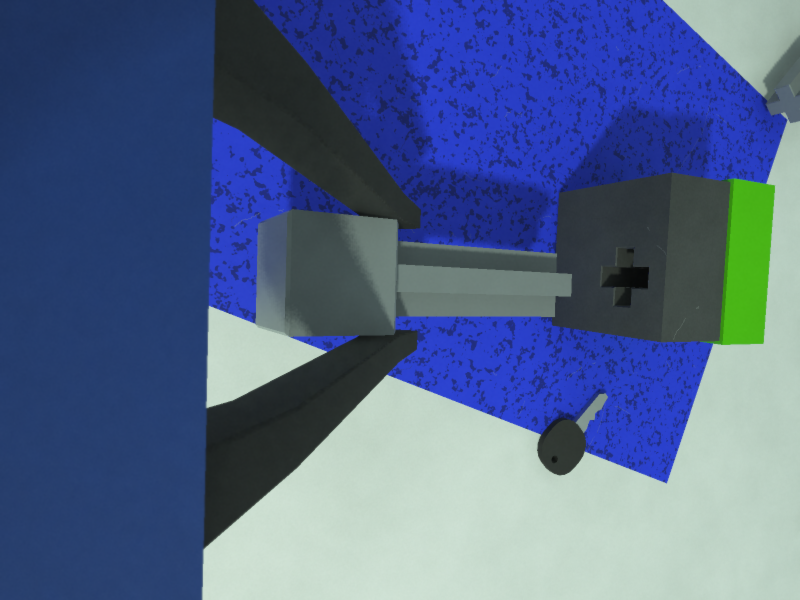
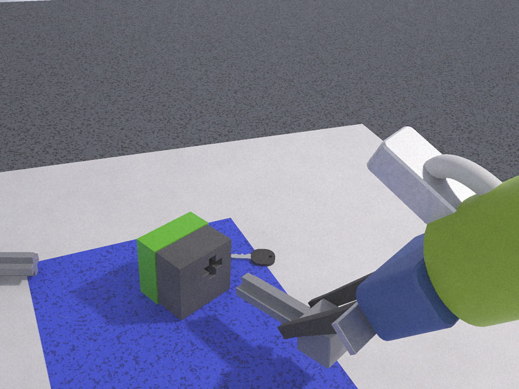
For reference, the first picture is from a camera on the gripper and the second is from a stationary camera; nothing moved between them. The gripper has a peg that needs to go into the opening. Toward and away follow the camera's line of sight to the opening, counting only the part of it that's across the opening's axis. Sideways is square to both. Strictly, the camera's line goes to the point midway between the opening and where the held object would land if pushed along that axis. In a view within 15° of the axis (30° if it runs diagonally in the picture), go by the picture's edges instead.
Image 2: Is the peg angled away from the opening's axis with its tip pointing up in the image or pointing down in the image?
Down
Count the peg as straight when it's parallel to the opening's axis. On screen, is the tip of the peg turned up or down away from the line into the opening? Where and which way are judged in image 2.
down
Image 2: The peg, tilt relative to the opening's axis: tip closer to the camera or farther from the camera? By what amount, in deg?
3 degrees farther
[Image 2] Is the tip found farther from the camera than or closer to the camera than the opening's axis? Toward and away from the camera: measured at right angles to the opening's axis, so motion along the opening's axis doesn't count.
Farther
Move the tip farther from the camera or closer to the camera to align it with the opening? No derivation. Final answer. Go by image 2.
Closer
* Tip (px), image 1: x=548, y=285
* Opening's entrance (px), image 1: x=623, y=276
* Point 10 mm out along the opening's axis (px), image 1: x=605, y=276
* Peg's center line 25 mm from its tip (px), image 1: x=498, y=283
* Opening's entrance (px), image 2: x=212, y=267
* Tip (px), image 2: x=244, y=284
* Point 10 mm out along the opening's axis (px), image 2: x=219, y=272
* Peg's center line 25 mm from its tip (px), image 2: x=265, y=296
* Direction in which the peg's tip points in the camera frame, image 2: [-0.73, -0.34, 0.59]
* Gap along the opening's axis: 38 mm
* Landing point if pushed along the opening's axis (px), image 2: x=216, y=265
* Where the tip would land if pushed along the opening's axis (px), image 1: x=621, y=287
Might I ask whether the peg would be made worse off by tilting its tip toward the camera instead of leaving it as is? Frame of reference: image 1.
No
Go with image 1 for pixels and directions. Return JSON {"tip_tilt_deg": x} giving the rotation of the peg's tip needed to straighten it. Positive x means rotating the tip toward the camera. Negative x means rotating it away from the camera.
{"tip_tilt_deg": 4}
